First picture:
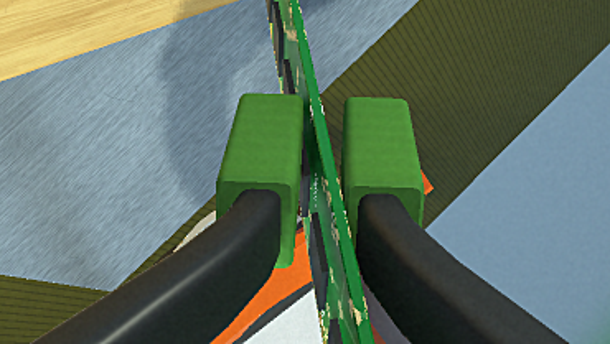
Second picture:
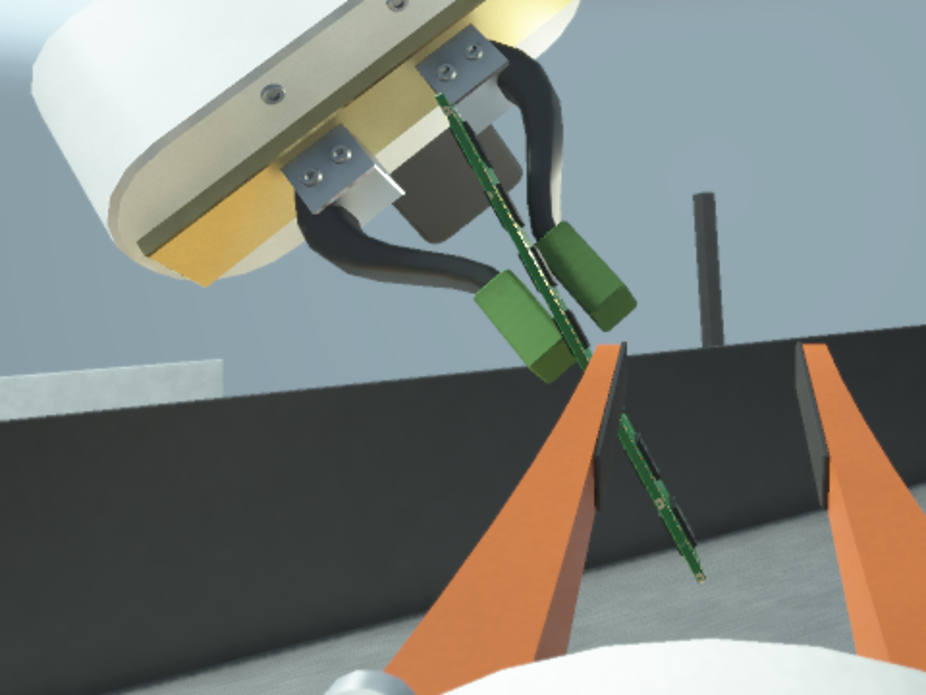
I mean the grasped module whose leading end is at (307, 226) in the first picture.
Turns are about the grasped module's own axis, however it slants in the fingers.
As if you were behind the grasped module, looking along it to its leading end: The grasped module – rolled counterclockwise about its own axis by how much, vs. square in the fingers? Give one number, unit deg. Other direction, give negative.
12
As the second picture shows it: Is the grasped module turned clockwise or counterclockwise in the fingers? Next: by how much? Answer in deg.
clockwise, 12°
